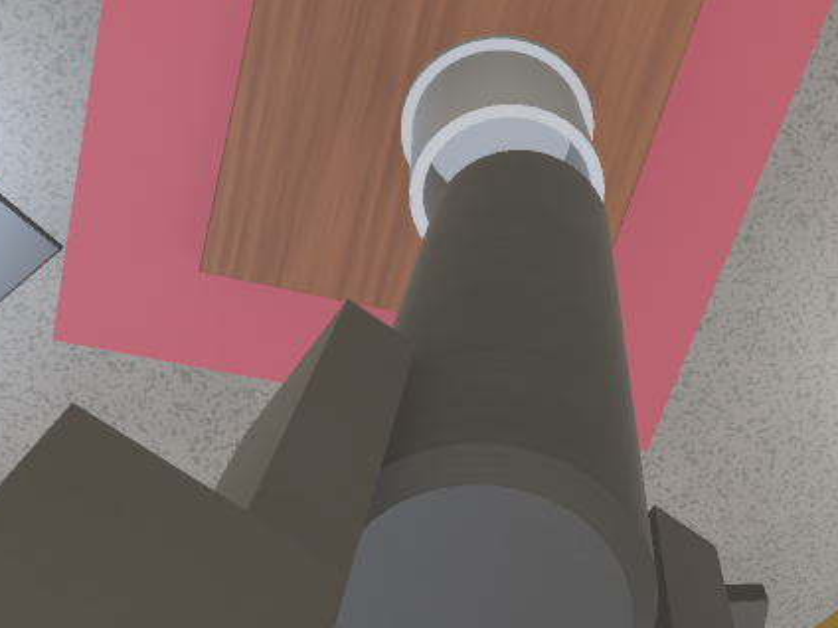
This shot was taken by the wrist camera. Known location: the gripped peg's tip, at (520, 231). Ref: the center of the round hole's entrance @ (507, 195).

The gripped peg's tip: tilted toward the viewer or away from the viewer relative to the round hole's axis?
away
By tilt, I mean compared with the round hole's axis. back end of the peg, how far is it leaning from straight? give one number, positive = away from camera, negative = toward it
-8°
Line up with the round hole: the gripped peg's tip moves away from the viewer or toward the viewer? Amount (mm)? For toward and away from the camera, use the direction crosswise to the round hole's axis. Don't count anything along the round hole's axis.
0.7 mm toward
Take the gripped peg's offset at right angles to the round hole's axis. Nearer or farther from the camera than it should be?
farther
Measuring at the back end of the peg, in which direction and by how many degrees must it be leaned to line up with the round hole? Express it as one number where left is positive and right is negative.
-5°
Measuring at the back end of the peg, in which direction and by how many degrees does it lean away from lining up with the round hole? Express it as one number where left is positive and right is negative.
+5°
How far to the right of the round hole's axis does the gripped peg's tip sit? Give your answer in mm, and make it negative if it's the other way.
1.0
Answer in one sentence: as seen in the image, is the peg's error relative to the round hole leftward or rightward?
Its error is rightward.
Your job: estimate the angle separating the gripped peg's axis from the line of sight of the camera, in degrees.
20
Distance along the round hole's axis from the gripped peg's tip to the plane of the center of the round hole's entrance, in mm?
10.8 mm
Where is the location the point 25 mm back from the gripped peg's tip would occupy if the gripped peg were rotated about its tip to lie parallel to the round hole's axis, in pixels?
(535, 326)
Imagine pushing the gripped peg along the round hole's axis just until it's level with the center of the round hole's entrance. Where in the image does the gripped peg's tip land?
(514, 198)
